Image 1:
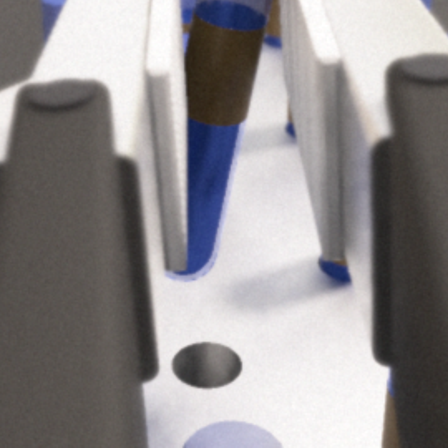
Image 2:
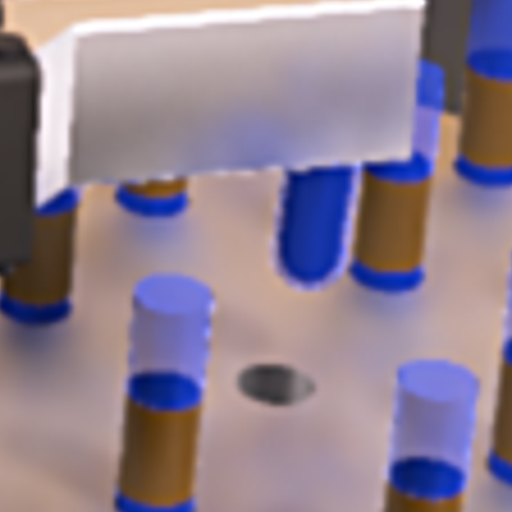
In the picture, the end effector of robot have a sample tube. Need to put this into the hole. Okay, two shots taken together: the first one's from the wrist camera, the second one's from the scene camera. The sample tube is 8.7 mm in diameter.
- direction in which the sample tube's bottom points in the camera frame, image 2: [-0.05, 0.83, 0.55]

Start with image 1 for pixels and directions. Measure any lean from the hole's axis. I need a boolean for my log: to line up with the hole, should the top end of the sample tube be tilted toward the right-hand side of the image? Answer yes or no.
no
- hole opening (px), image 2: [274, 384]

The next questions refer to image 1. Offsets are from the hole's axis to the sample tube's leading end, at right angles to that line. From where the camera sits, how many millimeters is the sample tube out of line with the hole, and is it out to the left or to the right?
3.6 mm, to the left

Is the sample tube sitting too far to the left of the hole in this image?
Yes
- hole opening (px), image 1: [206, 364]
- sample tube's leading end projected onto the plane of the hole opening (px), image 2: [296, 366]
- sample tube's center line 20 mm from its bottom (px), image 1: [205, 140]
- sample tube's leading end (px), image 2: [304, 282]

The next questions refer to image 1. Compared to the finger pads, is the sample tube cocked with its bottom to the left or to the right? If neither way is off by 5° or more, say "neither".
left

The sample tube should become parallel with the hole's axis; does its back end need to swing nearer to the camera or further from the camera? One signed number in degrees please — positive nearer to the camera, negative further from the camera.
-1
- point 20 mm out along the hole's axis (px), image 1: [208, 232]

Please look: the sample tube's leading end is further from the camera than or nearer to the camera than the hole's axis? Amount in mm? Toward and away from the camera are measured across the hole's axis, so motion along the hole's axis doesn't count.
3.8 mm further

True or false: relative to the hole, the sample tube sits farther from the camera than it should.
True
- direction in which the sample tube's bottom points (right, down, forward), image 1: [-0.17, 0.90, 0.40]
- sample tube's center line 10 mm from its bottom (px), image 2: [314, 214]
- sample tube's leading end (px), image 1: [179, 274]
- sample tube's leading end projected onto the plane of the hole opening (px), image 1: [179, 345]
